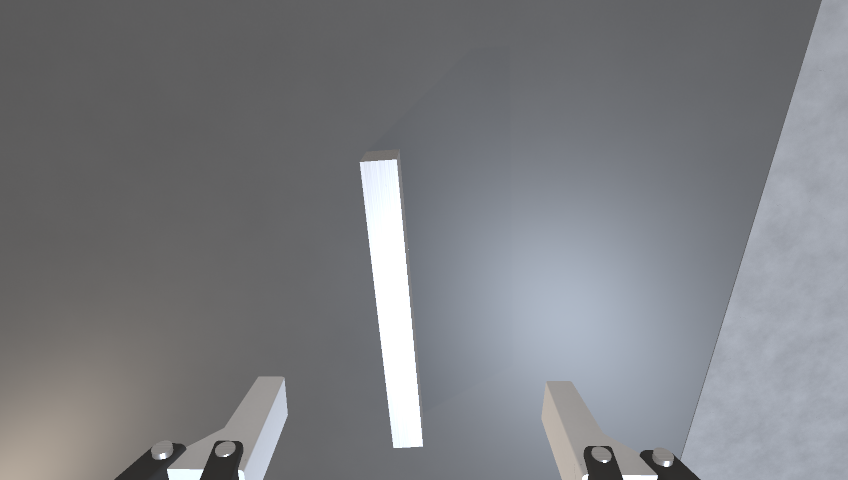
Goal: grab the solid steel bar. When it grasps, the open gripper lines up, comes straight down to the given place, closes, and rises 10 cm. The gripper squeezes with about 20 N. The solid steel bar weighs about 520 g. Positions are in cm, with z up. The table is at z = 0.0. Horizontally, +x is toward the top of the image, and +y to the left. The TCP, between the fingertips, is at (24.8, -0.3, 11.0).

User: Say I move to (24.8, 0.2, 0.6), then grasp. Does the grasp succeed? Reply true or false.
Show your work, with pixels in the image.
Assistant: Open fingertips: (329, 265) and (485, 268)
Their height above the table: 0.6 cm
Way in: clear.
The fingers overlap it by 2.1 cm from their tips.
Width at the pads: 1.6 cm
Once gripped, the pads press on it head-on.
Weight: about 520 g
Center of mass: (396, 307), 1.9 cm horizontally from the middle of where it's gripped
The pads can hold that.
Answer: true

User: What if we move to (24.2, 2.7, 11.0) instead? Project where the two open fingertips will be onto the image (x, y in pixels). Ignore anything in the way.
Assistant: (193, 413) and (447, 417)

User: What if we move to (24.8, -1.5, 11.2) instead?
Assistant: (323, 400) and (583, 404)
